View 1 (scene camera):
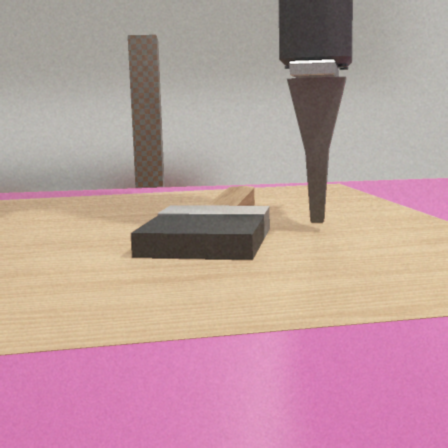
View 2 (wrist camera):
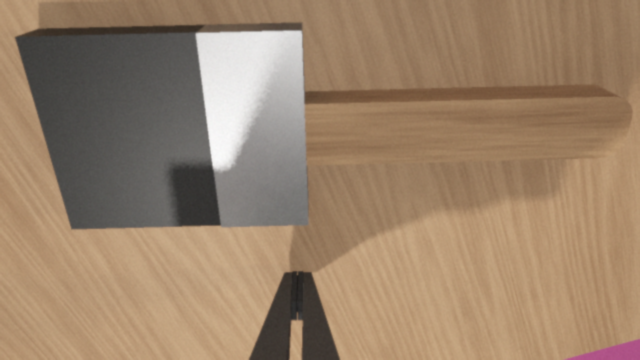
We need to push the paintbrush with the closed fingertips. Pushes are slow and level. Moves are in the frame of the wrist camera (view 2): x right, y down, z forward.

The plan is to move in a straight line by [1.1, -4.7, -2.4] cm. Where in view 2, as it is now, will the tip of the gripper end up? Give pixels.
[333, 132]

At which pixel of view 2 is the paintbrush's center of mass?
[276, 129]

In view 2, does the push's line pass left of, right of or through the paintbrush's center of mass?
Right of it

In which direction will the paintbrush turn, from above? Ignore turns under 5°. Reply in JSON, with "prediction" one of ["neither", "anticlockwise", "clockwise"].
{"prediction": "anticlockwise"}

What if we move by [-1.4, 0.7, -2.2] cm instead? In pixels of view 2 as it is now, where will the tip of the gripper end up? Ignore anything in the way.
[246, 318]
